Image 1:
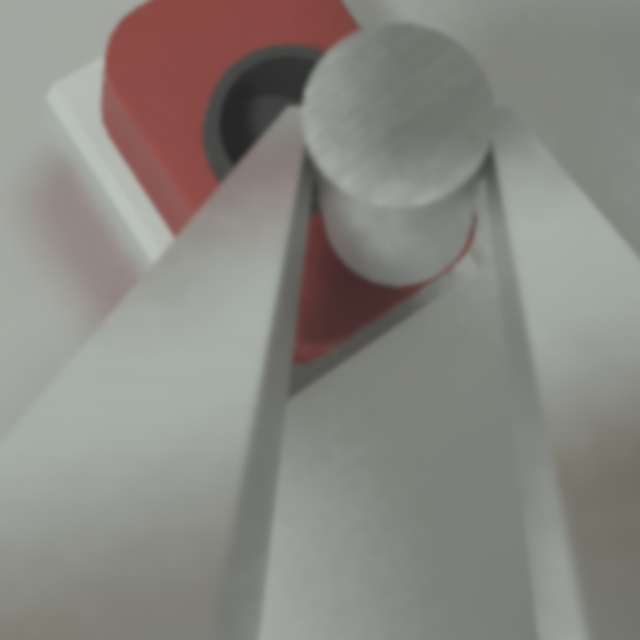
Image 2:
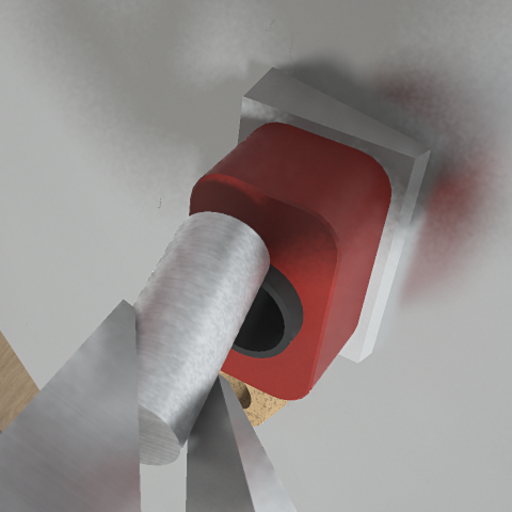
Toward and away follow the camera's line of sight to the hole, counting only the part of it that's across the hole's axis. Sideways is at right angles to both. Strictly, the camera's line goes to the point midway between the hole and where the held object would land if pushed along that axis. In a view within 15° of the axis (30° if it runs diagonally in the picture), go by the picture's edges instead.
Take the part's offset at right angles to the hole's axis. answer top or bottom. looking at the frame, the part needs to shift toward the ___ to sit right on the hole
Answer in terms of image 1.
top

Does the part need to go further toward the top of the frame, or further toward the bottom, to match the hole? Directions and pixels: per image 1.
Further toward the top

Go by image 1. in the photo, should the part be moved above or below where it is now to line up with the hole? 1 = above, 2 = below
1

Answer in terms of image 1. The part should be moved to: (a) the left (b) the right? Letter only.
a

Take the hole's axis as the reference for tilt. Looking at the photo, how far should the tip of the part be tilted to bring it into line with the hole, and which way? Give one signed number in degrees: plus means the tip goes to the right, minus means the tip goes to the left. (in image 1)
-13°

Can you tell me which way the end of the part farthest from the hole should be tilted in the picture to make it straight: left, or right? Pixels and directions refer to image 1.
Right

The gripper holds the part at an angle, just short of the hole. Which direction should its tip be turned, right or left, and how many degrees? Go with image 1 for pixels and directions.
Left, 13 degrees
